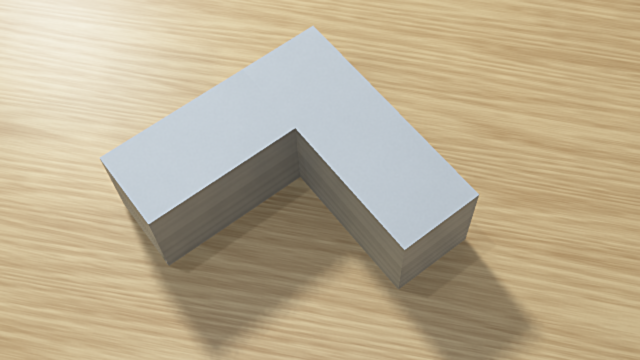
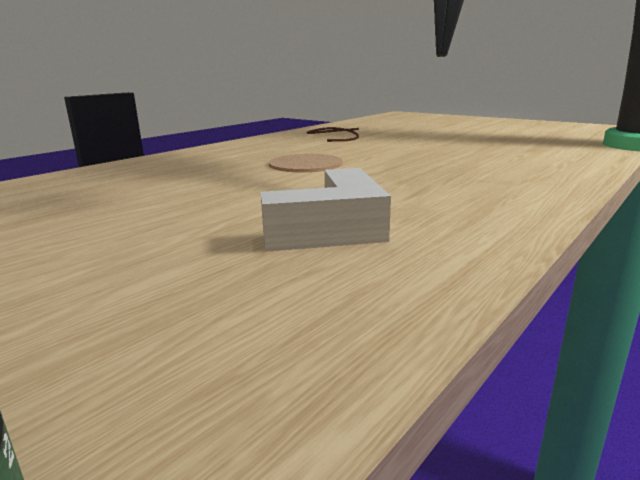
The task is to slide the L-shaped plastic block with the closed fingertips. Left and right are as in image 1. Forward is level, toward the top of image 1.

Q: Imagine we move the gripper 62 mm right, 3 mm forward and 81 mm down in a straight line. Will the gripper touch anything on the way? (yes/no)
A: no
